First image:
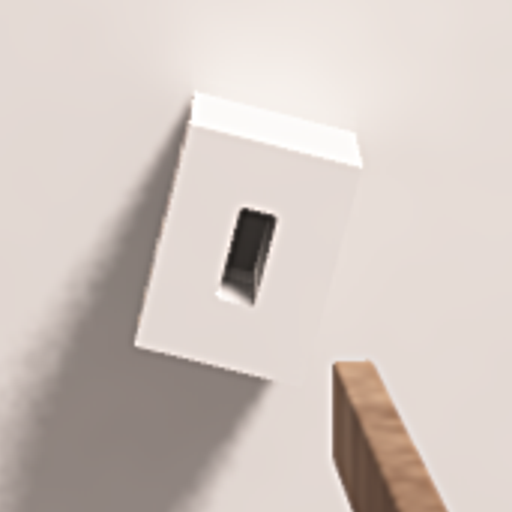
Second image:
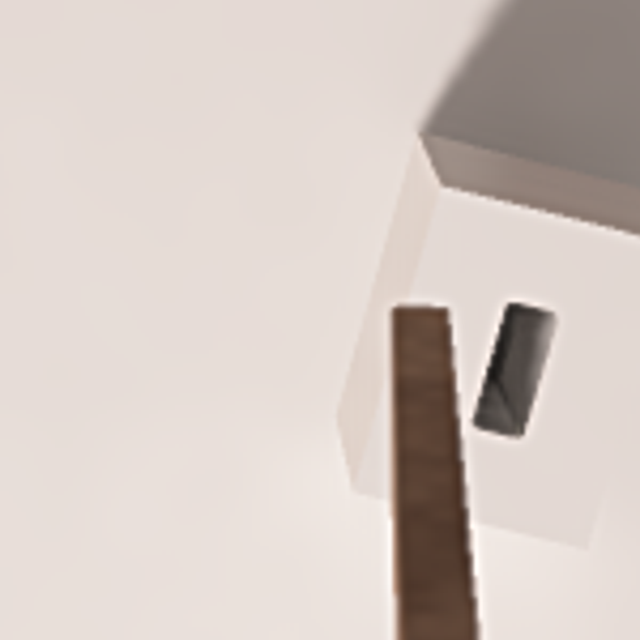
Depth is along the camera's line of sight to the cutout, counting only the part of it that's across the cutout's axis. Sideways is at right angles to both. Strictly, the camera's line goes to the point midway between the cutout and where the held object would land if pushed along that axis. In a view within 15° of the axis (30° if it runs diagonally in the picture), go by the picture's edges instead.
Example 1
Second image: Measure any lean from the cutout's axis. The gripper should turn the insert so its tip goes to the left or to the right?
So the tip goes to the left.

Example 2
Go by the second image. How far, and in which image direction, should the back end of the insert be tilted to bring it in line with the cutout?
5° to the right

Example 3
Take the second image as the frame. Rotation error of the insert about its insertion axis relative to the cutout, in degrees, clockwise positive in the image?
-15

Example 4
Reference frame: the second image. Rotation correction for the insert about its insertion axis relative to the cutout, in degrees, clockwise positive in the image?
+15

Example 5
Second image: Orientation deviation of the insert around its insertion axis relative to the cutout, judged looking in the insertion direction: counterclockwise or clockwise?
counterclockwise

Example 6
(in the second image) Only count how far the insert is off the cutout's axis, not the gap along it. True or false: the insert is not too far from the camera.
True

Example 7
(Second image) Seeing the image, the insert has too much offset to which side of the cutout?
The left

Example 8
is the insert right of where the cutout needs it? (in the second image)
no
